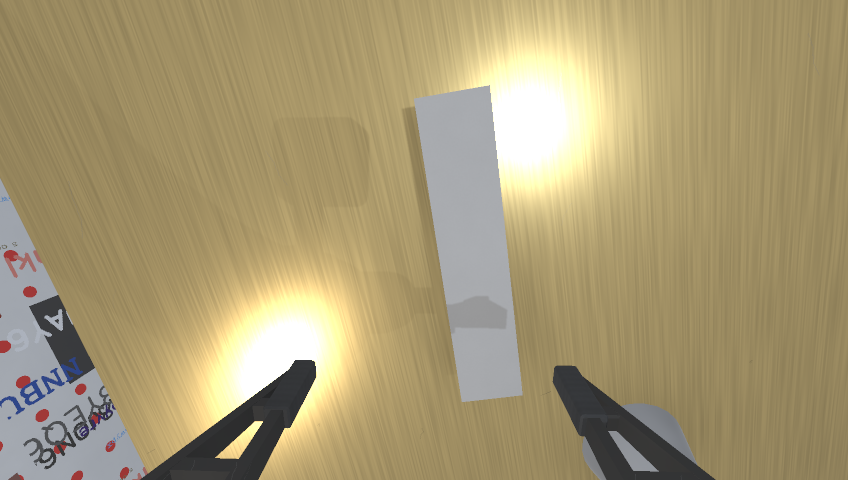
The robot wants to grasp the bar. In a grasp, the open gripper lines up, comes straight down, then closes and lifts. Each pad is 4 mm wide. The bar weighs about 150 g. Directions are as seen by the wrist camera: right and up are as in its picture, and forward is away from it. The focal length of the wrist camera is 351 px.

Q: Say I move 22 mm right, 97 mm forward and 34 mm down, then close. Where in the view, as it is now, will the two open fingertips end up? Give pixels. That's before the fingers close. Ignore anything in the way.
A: [402, 365] and [530, 368]

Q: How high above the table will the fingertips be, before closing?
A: 13 mm

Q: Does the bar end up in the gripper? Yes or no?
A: Yes

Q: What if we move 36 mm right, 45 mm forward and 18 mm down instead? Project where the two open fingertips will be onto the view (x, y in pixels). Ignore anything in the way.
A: [426, 371] and [596, 375]

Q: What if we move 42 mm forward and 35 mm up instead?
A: [345, 256] and [518, 258]
